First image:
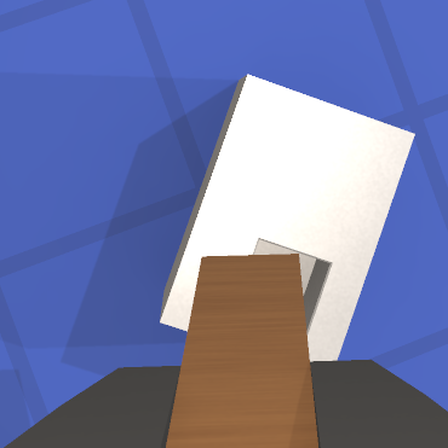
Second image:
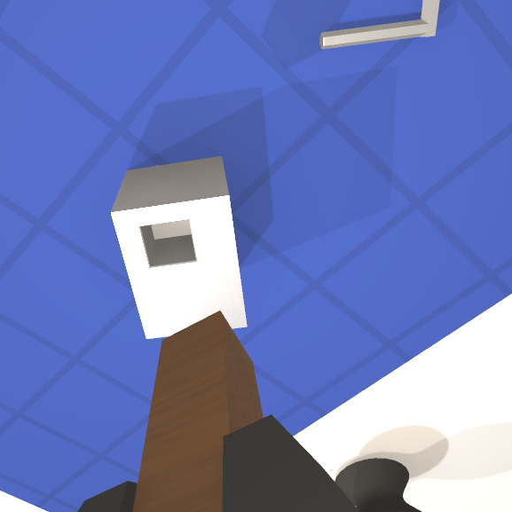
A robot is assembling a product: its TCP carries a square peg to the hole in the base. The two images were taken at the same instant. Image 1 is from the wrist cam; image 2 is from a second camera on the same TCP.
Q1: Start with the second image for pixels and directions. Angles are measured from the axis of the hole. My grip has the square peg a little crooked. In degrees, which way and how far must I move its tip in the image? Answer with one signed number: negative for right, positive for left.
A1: 1.9°
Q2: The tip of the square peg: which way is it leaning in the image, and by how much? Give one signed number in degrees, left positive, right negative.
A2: -1.9°
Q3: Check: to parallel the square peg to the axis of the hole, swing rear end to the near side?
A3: No
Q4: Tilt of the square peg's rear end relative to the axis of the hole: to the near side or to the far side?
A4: Near side
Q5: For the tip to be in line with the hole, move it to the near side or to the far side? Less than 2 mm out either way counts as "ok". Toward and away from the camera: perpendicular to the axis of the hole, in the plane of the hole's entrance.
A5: ok
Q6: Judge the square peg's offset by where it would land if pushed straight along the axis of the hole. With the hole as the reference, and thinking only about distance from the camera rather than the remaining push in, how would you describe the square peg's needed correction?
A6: Closer to the camera
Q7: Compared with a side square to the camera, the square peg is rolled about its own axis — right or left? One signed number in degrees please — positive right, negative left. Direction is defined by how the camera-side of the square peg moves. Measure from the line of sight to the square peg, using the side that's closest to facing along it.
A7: -29.1
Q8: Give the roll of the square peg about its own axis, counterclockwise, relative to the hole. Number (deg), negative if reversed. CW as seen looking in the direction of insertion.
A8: 21.4
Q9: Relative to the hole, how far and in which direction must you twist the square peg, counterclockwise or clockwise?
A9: Twist it 21.4° clockwise.
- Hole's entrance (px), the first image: [282, 287]
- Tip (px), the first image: [251, 300]
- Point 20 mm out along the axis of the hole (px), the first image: [294, 309]
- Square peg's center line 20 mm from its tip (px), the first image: [249, 362]
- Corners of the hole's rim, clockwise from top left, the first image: [259, 239], [330, 263], [305, 335], [234, 312]
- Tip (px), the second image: [207, 351]
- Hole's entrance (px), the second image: [168, 244]
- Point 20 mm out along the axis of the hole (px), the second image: [164, 285]
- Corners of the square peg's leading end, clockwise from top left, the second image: [162, 340], [220, 310], [253, 362], [195, 390]
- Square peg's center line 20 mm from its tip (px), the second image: [208, 422]
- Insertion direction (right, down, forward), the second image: [0.00, -0.43, 0.90]
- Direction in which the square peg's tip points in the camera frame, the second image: [0.03, -0.23, 0.97]
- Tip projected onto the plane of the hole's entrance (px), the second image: [203, 247]
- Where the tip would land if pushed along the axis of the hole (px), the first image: [237, 258]
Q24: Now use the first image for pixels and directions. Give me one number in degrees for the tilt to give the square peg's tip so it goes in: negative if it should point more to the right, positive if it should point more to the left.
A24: +4.6°
